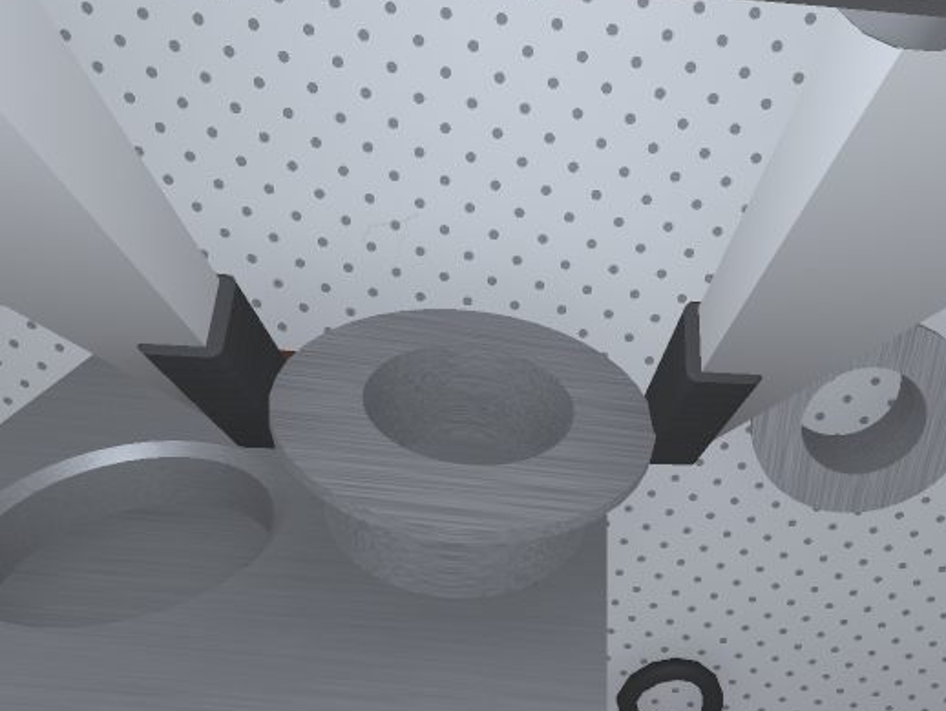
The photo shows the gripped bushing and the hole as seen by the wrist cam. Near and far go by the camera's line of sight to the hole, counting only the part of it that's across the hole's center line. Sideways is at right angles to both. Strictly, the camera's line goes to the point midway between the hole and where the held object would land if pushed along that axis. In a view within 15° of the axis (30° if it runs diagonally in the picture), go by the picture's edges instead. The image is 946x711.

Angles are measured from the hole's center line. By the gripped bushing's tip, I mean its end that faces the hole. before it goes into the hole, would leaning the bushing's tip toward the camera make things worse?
no

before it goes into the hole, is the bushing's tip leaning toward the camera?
no

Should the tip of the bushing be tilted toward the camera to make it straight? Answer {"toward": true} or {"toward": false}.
{"toward": true}

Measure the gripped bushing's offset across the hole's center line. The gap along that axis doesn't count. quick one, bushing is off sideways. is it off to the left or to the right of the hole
to the right

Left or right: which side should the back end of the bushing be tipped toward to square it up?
Left

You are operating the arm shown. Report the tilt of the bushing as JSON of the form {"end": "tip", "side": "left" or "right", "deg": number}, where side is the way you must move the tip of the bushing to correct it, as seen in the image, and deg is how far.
{"end": "tip", "side": "right", "deg": 3}

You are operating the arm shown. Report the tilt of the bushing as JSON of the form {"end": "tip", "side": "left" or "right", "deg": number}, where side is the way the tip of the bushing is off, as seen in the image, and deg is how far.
{"end": "tip", "side": "left", "deg": 3}
